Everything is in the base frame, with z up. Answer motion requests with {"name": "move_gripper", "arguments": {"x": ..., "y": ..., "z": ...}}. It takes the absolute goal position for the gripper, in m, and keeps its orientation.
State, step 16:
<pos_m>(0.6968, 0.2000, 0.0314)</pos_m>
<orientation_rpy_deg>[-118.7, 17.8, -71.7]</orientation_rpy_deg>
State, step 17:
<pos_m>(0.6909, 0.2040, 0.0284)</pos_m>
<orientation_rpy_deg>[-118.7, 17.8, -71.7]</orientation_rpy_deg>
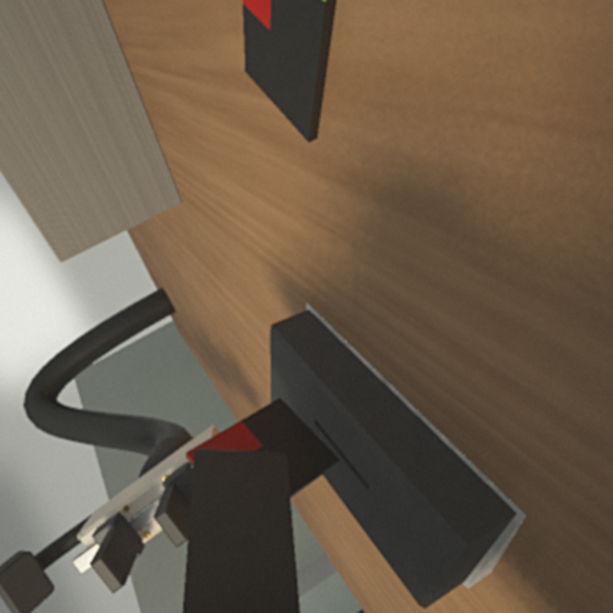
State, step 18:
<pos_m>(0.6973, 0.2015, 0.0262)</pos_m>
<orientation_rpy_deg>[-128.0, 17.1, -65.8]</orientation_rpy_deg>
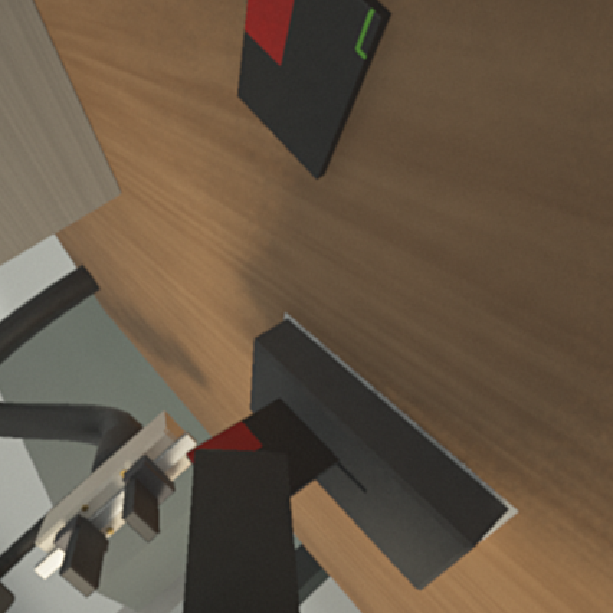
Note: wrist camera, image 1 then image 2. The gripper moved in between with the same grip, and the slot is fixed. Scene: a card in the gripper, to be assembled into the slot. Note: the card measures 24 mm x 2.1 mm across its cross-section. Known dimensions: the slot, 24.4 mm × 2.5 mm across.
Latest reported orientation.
[-128.0, 17.1, -65.8]
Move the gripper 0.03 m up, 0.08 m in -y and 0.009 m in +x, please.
{"name": "move_gripper", "arguments": {"x": 0.7063, "y": 0.1215, "z": 0.0562}}
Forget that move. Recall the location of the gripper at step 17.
(0.6909, 0.2040, 0.0284)
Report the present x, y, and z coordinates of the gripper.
(0.6973, 0.2015, 0.0262)
